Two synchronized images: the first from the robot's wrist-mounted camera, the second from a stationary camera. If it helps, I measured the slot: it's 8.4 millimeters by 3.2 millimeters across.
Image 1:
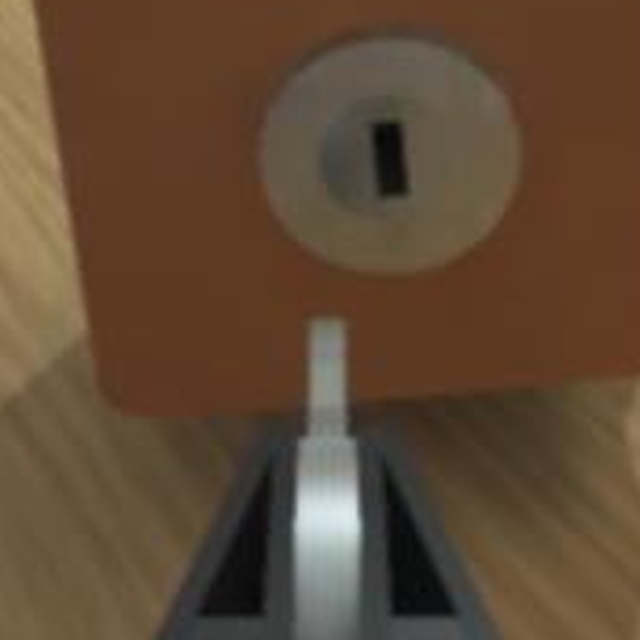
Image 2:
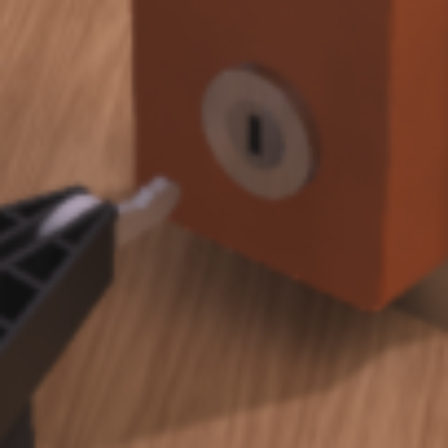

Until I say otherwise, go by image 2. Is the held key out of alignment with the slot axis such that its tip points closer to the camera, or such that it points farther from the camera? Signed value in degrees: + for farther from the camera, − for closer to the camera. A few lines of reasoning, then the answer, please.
If it were straight, the held key would be seen about 49° from end-on
It's seen about 49° from end-on
Its tail end leans 49 - 49 = 0°
So: 0

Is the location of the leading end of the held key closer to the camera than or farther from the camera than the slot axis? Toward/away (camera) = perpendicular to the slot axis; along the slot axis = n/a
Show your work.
Image 2: tip at x=174, y=188, slot at x=255, y=135
Image 1: tip at x=327, y=331, slot at x=390, y=159
Let g be the gap along the axis, d the offset away from image 2's camera, and s the offset downward in image 2
s ≈ 0.2 mm
In image 2 it looks 18.2 mm out along the axis: 0.74 g + 0.68 d = 18.2
In image 1 it looks -6.8 mm across the axis (right is positive): -0.71 d + 0.7 s = -6.8
Solving: g = 15.6 mm, d = 9.8 mm
So: farther

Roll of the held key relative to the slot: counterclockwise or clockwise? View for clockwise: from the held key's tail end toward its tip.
clockwise
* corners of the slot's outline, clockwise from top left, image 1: x=369, y=122, x=402, y=119, x=409, y=195, x=377, y=198
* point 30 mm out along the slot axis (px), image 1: x=409, y=369
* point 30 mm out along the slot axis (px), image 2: x=153, y=200
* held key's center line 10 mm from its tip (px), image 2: x=140, y=210
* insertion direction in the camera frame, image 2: [0.54, -0.53, 0.66]
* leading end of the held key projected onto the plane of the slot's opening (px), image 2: x=226, y=154
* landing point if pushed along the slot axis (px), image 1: x=327, y=227
